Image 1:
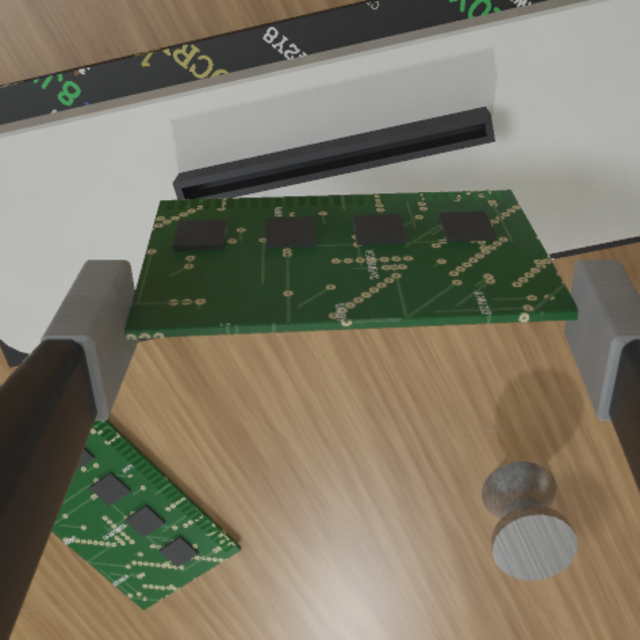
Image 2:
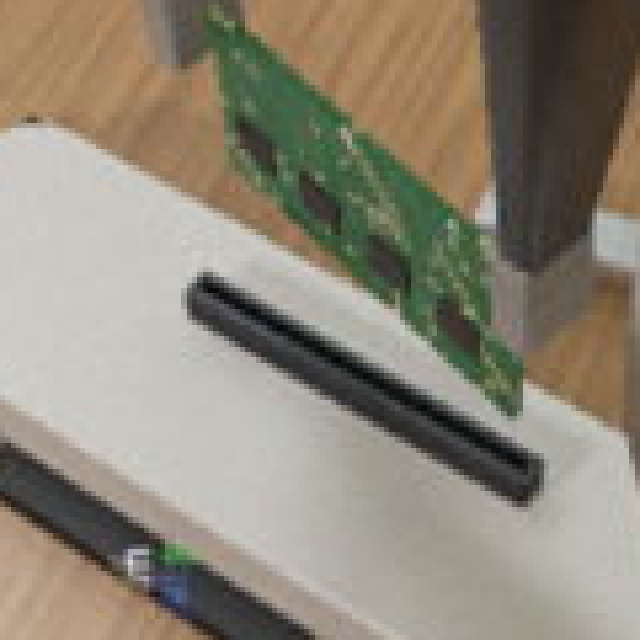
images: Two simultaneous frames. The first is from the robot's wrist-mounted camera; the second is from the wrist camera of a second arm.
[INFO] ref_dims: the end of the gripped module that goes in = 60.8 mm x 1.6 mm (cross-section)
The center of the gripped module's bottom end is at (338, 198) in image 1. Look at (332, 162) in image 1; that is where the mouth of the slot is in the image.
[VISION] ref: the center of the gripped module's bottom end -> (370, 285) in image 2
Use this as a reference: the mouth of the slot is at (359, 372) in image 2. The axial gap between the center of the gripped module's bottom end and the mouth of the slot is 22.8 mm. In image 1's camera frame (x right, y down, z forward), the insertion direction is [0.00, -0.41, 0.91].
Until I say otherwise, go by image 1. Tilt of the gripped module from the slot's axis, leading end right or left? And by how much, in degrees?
5.1° left
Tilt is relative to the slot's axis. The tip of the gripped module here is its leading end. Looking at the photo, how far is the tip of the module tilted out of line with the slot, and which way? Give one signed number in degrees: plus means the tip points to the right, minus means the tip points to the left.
-5.1°
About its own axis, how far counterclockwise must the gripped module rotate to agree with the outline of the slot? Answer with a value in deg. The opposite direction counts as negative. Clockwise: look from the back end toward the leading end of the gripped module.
+12.5
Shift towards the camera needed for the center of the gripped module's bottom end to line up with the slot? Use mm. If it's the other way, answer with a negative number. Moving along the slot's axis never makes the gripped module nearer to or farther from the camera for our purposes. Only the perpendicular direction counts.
-0.4
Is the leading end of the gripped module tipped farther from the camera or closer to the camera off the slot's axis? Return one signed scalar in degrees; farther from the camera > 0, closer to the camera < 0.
-6.9
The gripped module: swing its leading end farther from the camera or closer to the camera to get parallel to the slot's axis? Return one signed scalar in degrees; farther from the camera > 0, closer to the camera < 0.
+6.9
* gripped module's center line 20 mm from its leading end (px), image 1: (346, 256)
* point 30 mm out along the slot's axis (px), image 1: (327, 214)
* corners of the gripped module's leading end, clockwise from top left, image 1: (166, 199), (505, 189), (504, 197), (167, 207)
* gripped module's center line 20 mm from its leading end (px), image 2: (366, 211)
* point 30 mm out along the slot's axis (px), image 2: (361, 248)
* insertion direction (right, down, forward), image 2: [0.03, 0.64, 0.77]
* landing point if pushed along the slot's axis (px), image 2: (368, 378)
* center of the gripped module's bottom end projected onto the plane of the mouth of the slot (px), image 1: (340, 161)
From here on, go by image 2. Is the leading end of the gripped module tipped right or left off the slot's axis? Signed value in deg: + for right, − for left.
+2.1
